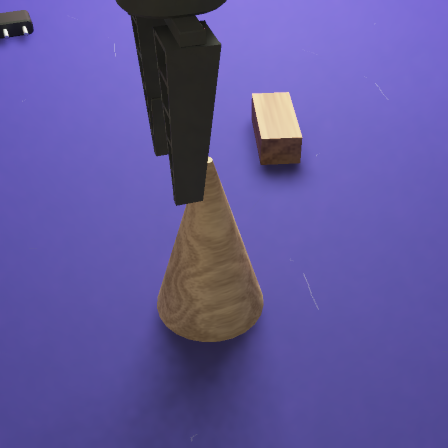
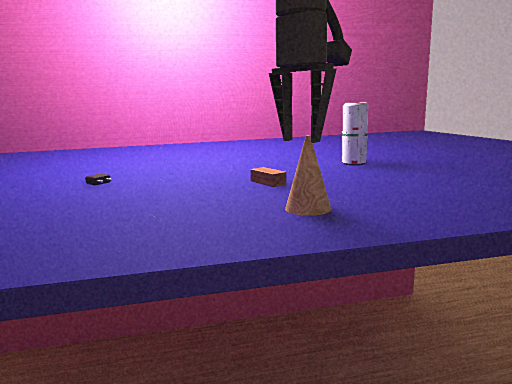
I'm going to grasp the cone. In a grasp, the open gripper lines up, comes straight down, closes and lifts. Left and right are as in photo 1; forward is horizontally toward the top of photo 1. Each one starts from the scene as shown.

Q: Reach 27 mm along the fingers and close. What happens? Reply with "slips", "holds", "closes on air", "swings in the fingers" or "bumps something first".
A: slips

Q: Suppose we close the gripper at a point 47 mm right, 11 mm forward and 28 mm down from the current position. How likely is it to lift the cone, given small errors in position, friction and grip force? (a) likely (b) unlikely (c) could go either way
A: b

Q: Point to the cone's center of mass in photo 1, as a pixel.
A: (209, 266)

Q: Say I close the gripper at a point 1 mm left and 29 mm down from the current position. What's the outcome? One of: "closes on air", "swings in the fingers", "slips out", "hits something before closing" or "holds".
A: slips out

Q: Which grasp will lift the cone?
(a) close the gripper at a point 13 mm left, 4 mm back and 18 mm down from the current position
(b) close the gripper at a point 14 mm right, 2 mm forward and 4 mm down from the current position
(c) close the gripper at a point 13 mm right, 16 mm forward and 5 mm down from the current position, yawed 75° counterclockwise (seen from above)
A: (b)

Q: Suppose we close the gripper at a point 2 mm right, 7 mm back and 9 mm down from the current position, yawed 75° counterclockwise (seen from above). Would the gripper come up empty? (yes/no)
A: yes

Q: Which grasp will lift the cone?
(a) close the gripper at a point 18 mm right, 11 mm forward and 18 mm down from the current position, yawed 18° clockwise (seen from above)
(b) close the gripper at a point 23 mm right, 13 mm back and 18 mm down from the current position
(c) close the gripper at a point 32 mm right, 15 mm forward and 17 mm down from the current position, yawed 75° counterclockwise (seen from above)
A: (a)
